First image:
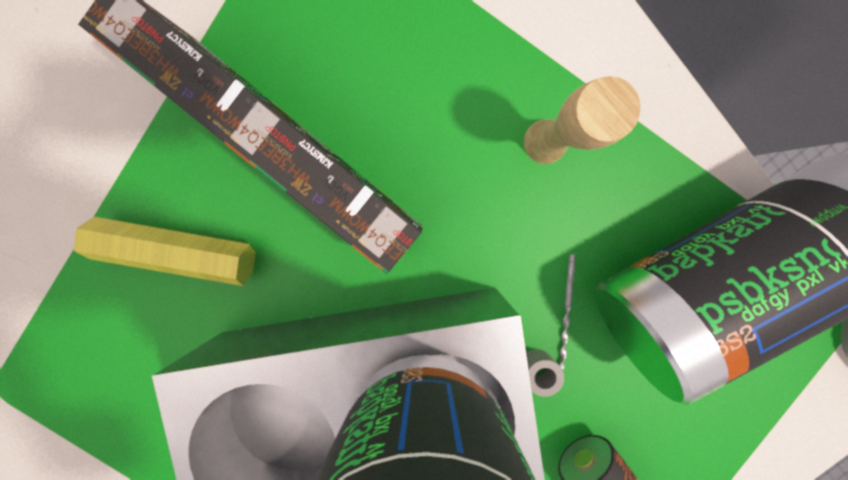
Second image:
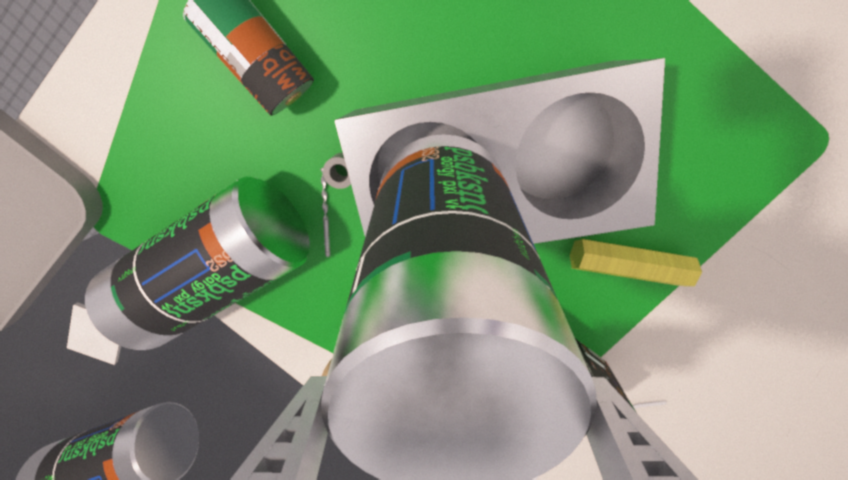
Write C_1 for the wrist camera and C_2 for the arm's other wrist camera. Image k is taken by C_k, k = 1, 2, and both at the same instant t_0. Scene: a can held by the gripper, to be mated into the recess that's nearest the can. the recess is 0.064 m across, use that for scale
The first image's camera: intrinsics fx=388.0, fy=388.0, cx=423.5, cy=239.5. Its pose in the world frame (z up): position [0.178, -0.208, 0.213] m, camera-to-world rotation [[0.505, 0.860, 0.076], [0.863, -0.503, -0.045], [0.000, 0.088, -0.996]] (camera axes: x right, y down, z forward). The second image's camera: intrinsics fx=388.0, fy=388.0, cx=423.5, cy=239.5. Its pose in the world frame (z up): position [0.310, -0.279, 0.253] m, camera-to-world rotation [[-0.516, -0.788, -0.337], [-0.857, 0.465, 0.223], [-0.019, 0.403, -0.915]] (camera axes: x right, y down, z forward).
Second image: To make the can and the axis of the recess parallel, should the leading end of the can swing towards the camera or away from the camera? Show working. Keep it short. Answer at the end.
Leading end at (442, 195)
50 mm back along its center line: (445, 249)
If it were straight, that would be at (445, 234)
The difference has a component of 15.2 px away from the camera
At about 2.34 px/mm, that's 15.2 / 2.34 = 6.5 mm
Its back end leans asin(6.5 / 50) = 7° that way, so its leading end points towards the camera
Answer: Away
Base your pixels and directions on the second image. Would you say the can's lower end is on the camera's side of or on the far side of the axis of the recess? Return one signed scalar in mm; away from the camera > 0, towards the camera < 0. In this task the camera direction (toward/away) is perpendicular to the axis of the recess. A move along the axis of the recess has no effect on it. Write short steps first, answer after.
The second image: leading end at (442, 195), recess at (430, 185)
The first image: leading end at (425, 433), recess at (440, 427)
Let g be the gap along the axis, d the offset away from the second image's camera, and s the offset to the right in the second image
s ≈ 6.1 mm
In the second image it looks 5.0 mm out along the axis: 0.27 g + 0.96 d - 0.05 s = 5.0
In the first image it looks 1.6 mm out along the axis: 0.51 g - 0.86 d - 0.03 s = 1.6
Solving: g = 8.7 mm, d = 3.1 mm
Answer: 3.1
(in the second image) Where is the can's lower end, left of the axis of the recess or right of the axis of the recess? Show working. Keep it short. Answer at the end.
Leading end at (442, 195), recess at (430, 185)
Gap along the axis ≈ 8.7 mm
Pushed straight in, it lands at (441, 190)
Its miss has a component of 11.6 px right
Scale that way ≈ 1.91 px/mm
Offset = 11.6 / 1.91 = 6.1 mm
Answer: Right
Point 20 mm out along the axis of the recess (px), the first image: (442, 458)
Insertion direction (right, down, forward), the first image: [0.00, -0.09, 1.00]
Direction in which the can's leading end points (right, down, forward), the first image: [0.01, 0.04, 1.00]
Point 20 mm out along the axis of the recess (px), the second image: (429, 196)
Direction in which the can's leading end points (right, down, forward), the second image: [0.01, -0.52, 0.86]
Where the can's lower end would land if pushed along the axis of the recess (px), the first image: (425, 421)
